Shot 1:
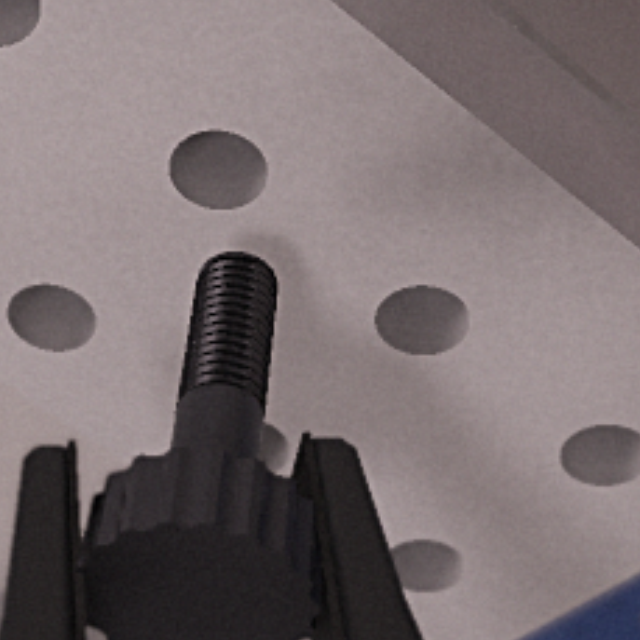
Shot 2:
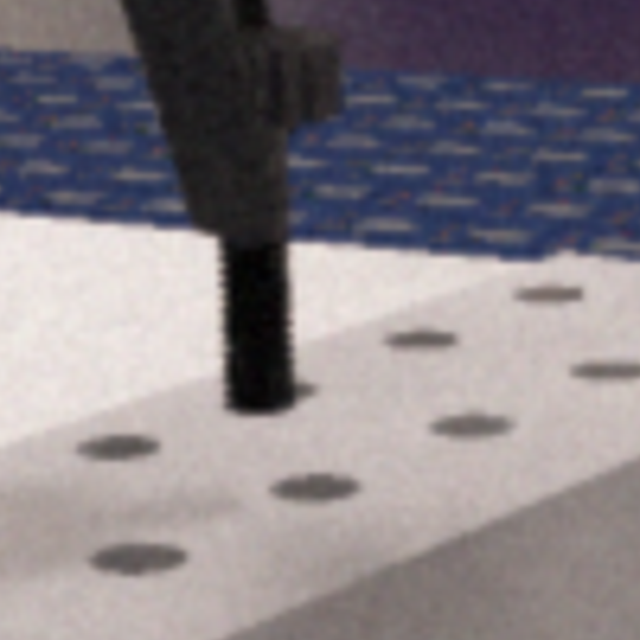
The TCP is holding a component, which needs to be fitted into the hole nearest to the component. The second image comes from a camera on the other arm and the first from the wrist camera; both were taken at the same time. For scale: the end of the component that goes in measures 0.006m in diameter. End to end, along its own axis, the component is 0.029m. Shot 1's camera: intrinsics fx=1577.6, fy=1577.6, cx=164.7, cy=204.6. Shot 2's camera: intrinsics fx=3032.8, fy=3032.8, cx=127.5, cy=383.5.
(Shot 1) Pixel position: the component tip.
(237, 280)
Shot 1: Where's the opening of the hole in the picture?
(218, 170)
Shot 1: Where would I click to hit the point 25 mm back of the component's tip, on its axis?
(202, 553)
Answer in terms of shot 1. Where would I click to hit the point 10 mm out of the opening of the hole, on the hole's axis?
(204, 257)
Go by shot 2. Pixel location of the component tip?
(259, 406)
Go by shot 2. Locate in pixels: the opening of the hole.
(315, 488)
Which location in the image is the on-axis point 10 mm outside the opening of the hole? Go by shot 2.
(311, 366)
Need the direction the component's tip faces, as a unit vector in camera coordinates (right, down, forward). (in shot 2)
[0.05, 0.97, 0.26]
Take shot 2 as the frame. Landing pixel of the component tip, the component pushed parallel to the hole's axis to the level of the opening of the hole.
(263, 498)
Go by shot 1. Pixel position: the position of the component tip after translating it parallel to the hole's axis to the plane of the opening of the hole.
(246, 216)
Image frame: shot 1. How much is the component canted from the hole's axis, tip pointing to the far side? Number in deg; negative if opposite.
0
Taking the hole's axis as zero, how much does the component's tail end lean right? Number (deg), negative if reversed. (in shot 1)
0
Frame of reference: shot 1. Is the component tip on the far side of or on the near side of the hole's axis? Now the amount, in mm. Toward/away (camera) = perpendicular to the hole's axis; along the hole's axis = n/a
far side, 3.9 mm
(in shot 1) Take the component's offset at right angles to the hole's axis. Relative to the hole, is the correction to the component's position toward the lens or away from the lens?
Toward the lens
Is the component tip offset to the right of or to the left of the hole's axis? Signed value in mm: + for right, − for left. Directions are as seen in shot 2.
-4.1
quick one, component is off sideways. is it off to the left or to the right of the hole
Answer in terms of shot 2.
to the left
